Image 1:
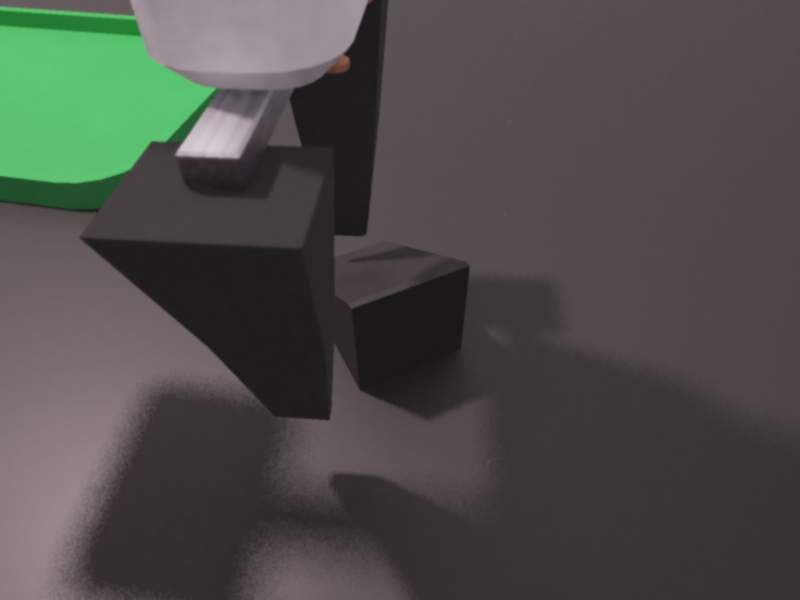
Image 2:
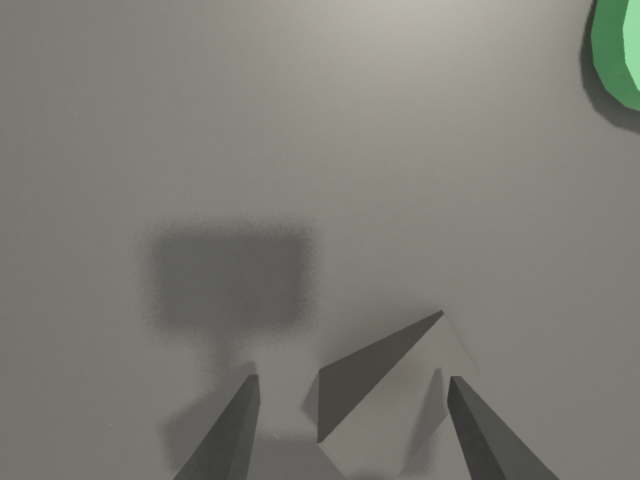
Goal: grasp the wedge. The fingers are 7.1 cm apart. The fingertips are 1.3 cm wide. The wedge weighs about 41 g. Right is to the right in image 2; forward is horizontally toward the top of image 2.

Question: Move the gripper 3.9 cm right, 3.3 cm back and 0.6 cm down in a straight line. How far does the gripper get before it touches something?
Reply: About 3.0 cm
